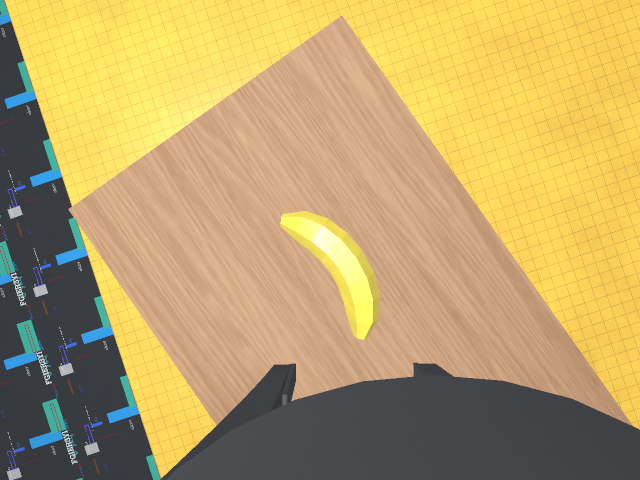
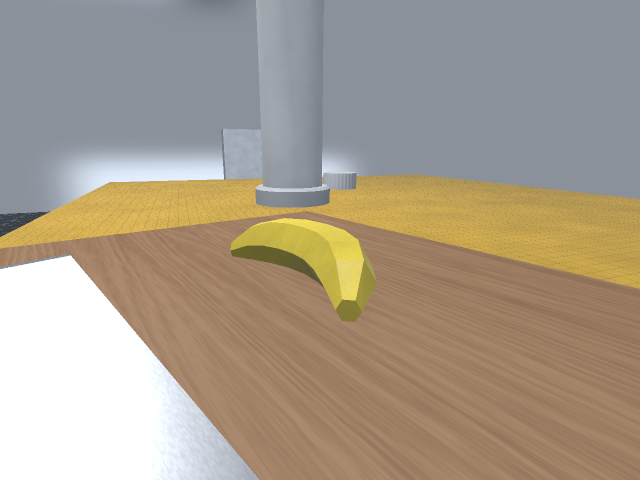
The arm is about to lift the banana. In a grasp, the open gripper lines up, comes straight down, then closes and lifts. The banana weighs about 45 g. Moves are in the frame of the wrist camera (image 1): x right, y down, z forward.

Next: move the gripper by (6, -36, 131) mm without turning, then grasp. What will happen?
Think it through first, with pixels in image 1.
Open fingertips: (314, 262) and (377, 262)
Their height above the table: 10 mm
Way in: clear.
The fingers overlap it by 15 mm from their tips.
Width at the pads: 37 mm
Once gripped, the pads press on it about 15° from head-on.
Weight: about 45 g
Center of mass: (340, 266), 5 mm horizontally from the middle of where it's gripped
The pads can hold that.
Answer: It's held firmly, and lifts cleanly.

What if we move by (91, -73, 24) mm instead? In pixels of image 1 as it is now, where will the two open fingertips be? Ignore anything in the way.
(493, 198) and (595, 196)

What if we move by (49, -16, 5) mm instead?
(413, 329) and (527, 328)

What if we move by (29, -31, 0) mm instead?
(368, 295) and (485, 294)

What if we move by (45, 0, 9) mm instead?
(403, 364) and (514, 364)
